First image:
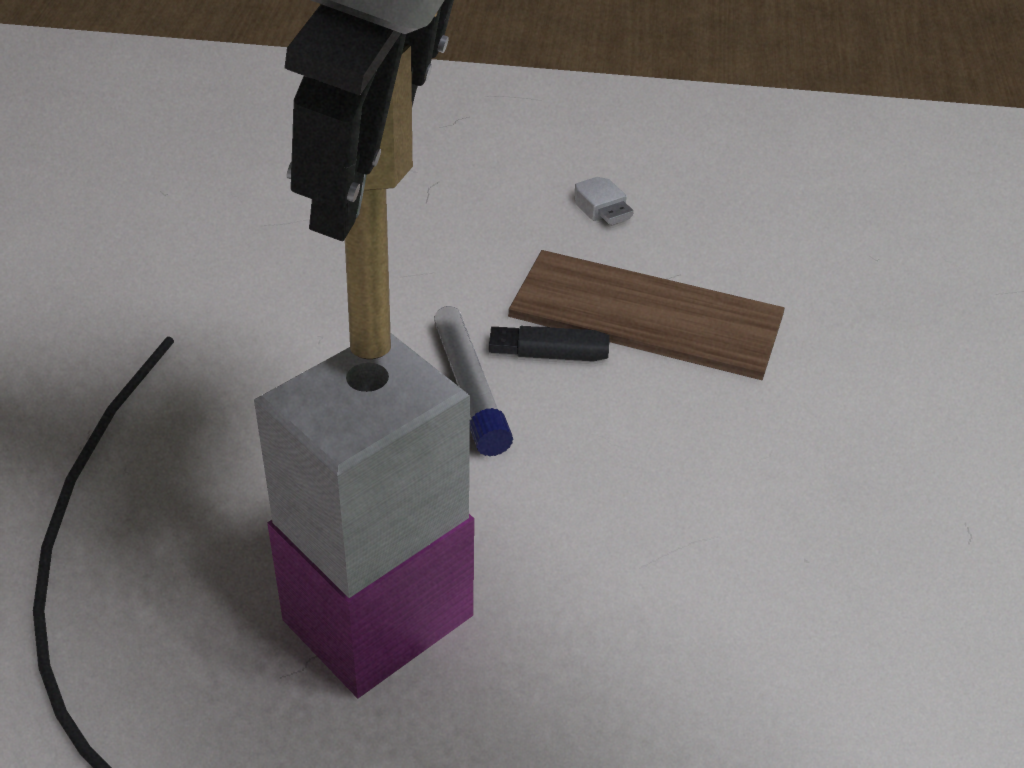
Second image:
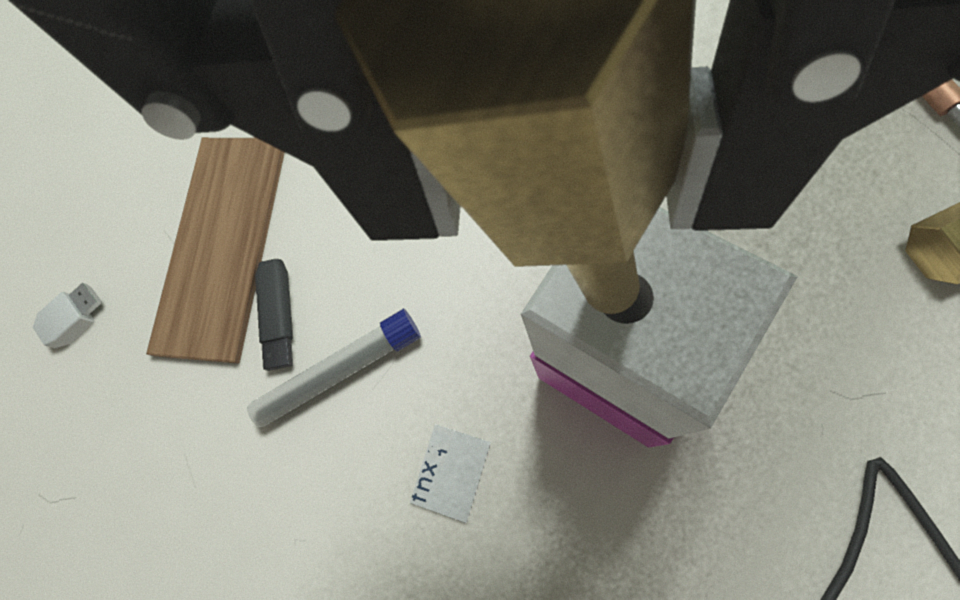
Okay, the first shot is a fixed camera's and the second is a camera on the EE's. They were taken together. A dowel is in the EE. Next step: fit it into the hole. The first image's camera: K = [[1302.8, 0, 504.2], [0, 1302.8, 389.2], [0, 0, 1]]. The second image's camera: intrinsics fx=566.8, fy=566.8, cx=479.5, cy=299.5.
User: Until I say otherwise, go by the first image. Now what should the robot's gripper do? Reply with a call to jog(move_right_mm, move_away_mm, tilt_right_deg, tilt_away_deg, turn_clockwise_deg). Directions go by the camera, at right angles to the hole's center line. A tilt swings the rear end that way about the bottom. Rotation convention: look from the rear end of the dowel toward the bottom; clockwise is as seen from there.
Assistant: jog(-1.4, -3.3, -1, -9, 0)
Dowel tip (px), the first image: (370, 350)
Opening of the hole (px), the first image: (367, 377)
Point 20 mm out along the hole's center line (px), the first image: (363, 324)
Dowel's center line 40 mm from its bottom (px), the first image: (365, 225)
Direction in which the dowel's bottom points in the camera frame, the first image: [-0.02, 0.82, 0.57]
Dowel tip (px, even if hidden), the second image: (611, 287)
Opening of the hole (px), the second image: (625, 297)
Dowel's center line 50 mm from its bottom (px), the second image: (577, 195)
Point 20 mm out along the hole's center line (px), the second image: (635, 268)
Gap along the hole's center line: 7 mm
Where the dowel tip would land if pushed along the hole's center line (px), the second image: (609, 297)
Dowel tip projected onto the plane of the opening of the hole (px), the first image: (371, 368)
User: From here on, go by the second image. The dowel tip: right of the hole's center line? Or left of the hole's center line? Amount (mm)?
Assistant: Left, 3 mm
